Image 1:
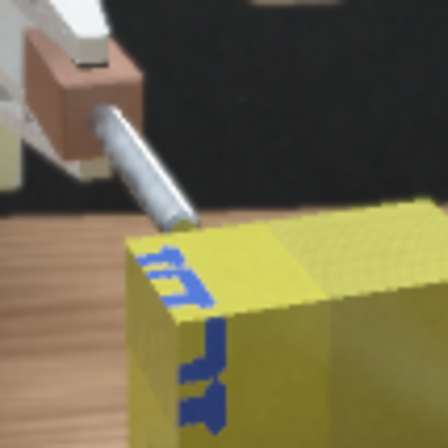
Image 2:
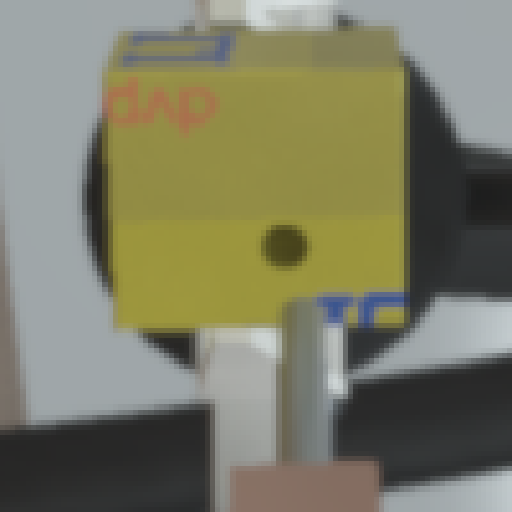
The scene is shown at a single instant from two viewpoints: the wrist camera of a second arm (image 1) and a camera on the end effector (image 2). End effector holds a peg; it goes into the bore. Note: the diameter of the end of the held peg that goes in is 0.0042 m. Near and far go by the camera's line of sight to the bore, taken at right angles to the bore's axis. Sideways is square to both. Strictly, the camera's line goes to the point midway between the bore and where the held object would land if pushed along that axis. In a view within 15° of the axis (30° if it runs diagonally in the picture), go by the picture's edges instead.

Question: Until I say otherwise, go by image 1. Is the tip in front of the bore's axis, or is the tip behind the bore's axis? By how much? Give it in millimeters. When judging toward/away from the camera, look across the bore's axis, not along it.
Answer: In front, 0.3 mm
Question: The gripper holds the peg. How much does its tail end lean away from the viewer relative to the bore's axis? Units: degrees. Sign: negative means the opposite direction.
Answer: -1
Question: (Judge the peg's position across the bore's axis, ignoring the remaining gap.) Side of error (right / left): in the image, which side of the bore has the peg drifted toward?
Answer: Right
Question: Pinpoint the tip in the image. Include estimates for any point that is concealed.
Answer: (184, 233)
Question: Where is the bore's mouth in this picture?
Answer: (227, 359)
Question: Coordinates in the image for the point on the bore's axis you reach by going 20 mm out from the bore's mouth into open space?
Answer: (171, 274)
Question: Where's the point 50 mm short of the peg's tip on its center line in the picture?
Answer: (83, 93)
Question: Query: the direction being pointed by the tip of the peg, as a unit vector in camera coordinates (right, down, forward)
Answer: [0.40, 0.22, -0.89]
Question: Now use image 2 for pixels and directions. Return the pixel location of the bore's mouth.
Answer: (284, 246)
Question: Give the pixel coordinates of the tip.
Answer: (301, 316)
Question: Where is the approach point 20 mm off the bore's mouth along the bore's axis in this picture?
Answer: (280, 322)
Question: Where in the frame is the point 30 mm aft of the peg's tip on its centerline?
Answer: (304, 471)
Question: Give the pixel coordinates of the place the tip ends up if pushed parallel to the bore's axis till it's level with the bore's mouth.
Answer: (303, 221)
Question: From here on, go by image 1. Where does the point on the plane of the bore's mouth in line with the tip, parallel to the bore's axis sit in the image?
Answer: (257, 333)
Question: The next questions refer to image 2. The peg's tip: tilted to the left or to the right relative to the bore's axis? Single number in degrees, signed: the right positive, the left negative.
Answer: -1
